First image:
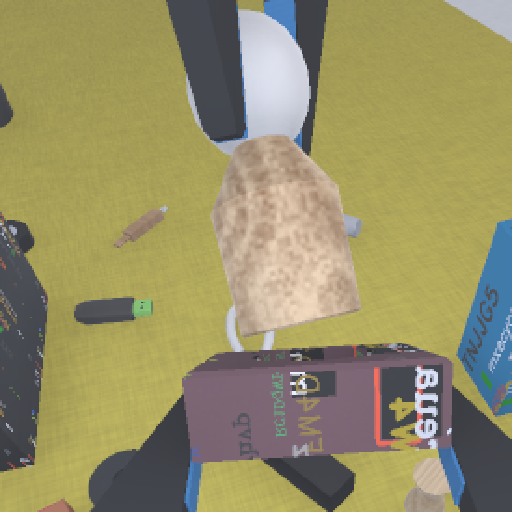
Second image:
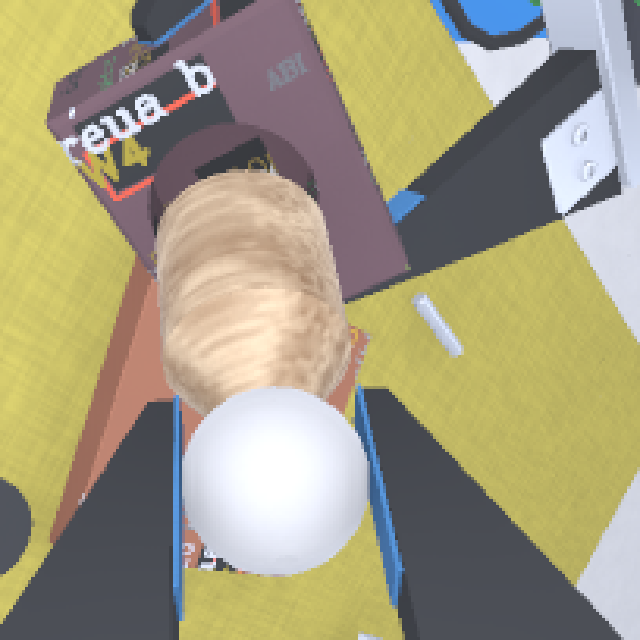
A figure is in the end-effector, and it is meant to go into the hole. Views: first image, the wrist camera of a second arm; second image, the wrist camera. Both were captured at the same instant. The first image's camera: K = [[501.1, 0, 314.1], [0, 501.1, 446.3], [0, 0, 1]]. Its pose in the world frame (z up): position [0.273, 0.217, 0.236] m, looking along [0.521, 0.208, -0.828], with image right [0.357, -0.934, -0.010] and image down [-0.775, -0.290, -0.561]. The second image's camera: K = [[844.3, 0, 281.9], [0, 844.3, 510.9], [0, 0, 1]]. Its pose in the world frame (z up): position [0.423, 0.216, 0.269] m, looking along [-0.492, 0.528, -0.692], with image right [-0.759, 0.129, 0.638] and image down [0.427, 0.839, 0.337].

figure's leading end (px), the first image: [301, 324]
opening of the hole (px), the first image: [314, 353]
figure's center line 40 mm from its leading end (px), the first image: [254, 114]
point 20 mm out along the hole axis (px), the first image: [309, 254]
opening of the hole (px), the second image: [234, 210]
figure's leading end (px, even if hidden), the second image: [241, 243]
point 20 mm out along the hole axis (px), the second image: [240, 281]
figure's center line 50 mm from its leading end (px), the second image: [280, 521]
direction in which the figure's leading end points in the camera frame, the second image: [-0.12, -0.83, 0.54]
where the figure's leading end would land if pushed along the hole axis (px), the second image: [239, 222]
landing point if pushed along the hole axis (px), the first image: [303, 354]
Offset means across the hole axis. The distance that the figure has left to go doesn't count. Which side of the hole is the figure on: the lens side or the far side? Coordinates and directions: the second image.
the far side
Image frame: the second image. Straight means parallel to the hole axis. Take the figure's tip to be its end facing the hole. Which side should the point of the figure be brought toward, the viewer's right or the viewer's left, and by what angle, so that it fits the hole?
The viewer's right, 2°
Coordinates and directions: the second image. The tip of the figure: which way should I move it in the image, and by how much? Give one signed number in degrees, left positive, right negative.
-2°
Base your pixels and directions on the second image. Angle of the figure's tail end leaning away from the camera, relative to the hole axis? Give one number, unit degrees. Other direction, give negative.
10
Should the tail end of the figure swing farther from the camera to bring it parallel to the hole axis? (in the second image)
no
